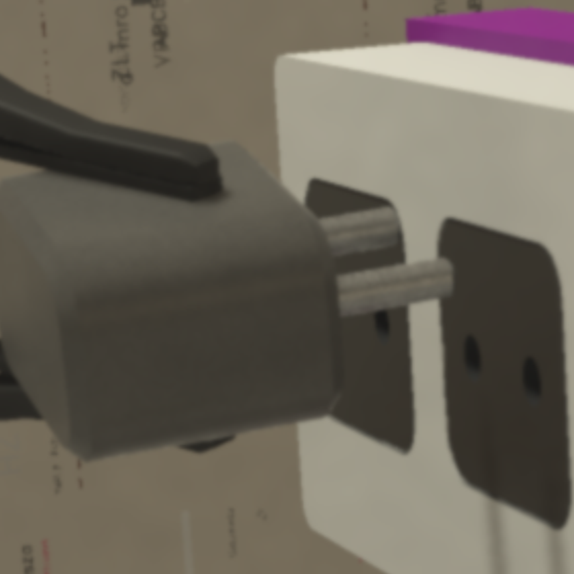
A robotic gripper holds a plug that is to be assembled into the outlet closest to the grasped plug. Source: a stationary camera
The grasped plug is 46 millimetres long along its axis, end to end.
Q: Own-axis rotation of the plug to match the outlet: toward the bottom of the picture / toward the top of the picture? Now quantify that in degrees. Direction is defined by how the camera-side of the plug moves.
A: 11 degrees up
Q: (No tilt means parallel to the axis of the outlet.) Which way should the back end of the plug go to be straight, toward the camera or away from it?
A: Toward the camera, by 3°.
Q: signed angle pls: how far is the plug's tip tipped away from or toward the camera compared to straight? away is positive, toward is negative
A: -3°
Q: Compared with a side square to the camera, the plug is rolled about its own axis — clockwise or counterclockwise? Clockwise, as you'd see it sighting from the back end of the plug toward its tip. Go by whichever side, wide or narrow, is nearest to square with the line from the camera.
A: Clockwise
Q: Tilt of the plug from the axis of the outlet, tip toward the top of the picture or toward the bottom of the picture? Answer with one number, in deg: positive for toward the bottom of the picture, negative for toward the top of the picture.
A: -4
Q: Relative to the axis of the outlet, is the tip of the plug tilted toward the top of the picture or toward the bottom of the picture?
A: Up
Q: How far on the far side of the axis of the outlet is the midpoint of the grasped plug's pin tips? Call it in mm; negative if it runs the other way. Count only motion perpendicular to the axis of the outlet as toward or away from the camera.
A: -3
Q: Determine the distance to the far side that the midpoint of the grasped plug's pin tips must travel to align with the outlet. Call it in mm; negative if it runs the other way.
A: 3
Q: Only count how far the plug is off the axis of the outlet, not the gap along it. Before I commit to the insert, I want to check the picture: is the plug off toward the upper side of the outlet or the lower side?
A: It's off toward the upper side in the picture.
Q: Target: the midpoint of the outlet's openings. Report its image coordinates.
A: (501, 369)
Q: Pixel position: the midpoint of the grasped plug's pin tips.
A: (422, 250)
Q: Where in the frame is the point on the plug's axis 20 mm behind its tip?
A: (252, 280)
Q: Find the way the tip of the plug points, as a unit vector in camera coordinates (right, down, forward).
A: [0.95, -0.19, 0.25]
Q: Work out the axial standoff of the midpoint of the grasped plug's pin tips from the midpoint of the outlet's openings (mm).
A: 9
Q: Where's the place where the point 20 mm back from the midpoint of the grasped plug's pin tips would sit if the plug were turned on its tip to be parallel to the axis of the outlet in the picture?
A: (253, 268)
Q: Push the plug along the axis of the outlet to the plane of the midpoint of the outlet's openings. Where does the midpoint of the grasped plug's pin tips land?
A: (496, 242)
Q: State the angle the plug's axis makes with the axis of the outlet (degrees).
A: 4
